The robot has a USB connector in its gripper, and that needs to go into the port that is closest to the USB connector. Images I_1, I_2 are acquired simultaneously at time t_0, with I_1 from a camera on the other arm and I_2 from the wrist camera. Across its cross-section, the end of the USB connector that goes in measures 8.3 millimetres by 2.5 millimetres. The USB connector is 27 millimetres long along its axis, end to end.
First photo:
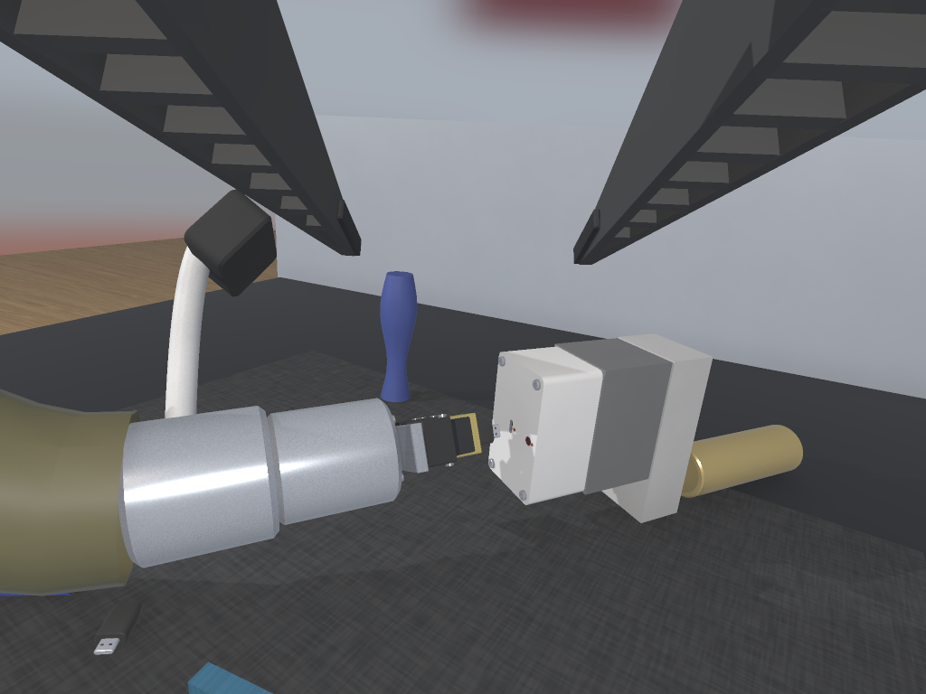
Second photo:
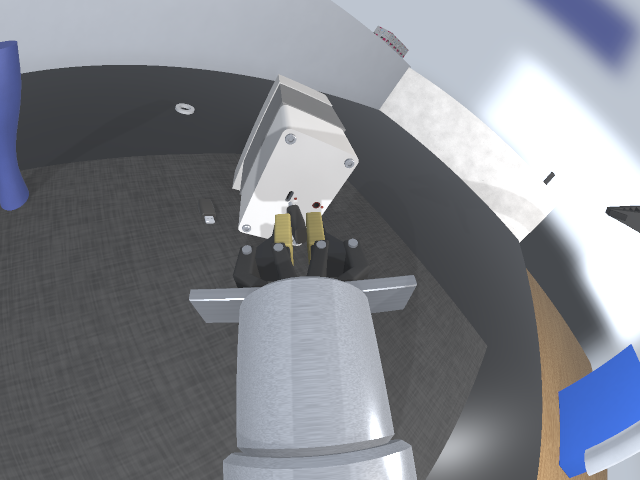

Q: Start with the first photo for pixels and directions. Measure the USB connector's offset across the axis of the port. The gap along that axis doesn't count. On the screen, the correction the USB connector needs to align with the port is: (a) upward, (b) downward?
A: (a) upward
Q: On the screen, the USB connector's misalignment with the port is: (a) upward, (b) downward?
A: (b) downward
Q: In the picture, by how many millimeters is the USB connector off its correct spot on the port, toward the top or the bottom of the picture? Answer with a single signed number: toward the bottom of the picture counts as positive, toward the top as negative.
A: +1 mm
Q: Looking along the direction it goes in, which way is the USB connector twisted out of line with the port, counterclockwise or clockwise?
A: It's twisted 28° counterclockwise out of line.
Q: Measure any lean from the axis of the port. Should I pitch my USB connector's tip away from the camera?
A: No.
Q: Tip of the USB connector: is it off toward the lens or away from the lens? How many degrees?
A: Away from the lens, 8°
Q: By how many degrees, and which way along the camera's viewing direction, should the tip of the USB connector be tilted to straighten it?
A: 8° toward the camera
